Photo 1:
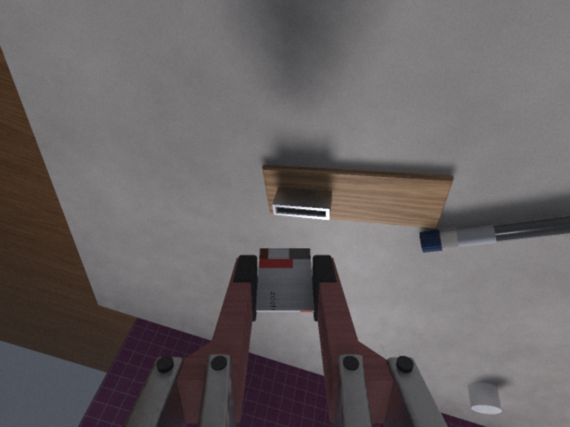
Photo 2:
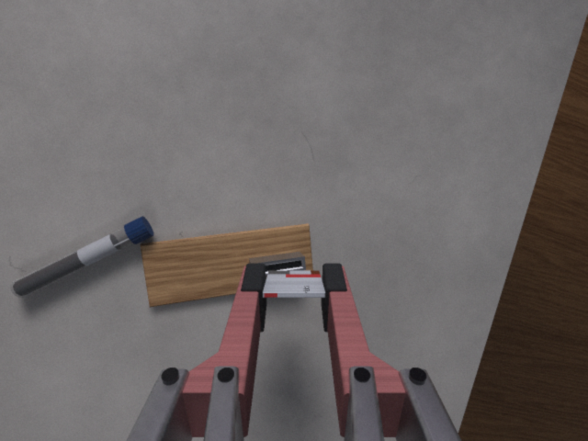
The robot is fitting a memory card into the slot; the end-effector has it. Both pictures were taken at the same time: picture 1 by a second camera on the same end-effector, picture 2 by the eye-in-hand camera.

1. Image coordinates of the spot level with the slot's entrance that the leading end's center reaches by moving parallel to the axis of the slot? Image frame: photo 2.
(285, 261)
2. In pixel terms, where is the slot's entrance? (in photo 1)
(300, 212)
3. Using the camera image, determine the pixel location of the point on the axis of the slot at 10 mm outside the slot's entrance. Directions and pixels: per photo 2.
(282, 271)
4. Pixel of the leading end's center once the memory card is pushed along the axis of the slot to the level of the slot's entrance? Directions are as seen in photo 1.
(293, 214)
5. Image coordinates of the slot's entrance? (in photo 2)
(278, 267)
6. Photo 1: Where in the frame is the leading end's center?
(285, 249)
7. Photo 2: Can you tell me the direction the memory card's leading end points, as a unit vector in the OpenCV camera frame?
[0.00, -0.12, 0.99]
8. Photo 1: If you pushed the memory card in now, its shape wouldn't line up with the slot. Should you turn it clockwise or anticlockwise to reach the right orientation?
Turn it anticlockwise.
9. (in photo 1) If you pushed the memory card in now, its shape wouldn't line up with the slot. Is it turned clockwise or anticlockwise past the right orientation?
It's turned clockwise past it.
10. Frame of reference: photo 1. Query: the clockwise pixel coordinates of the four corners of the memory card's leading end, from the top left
(259, 248), (310, 248), (309, 250), (260, 250)
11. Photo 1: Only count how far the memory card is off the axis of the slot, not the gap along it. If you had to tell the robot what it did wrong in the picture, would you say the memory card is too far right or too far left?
I'd say it's too far left.
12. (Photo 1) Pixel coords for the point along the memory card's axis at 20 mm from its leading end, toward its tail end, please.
(285, 285)
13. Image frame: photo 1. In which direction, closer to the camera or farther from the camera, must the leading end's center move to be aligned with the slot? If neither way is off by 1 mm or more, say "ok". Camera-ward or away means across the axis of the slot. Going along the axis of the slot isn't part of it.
closer
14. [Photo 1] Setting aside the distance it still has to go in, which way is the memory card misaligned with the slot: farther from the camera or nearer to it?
Farther
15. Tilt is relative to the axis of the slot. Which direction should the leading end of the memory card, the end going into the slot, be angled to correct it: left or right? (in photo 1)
right
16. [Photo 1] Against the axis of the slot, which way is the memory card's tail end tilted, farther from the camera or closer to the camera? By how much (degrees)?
2° closer
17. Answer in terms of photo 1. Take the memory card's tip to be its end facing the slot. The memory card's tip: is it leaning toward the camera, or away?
away
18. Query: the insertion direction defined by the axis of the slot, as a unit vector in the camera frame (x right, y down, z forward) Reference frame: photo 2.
[-0.20, -0.11, 0.97]
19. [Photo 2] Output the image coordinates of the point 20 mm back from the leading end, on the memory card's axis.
(293, 285)
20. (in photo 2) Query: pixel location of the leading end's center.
(293, 272)
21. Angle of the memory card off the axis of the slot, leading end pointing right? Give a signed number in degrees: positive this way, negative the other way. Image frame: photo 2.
12
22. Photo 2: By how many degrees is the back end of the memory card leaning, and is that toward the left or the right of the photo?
12°, toward the left.
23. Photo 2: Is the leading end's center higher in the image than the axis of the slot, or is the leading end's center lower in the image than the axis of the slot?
higher
